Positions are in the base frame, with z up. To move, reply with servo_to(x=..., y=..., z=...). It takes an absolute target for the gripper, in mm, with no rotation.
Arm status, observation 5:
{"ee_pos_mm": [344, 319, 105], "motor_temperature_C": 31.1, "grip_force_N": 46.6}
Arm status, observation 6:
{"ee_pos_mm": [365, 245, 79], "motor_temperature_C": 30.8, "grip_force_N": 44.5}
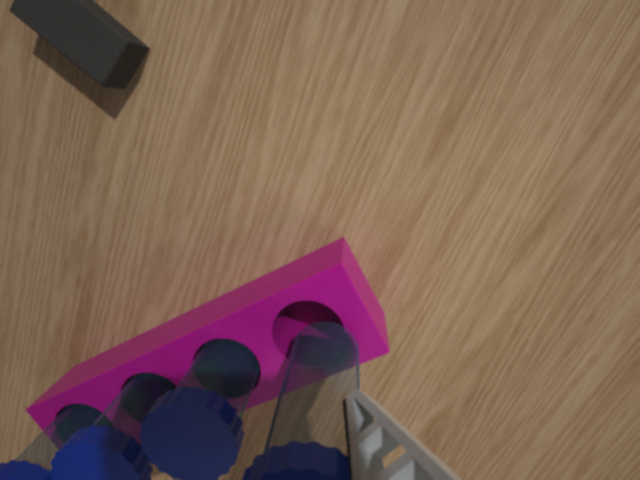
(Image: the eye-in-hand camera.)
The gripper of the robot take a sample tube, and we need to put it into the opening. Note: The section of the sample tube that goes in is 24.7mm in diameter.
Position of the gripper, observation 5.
[344, 319, 105]
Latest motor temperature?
30.8 C
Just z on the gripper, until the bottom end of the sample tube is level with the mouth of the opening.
servo_to(x=365, y=245, z=77)
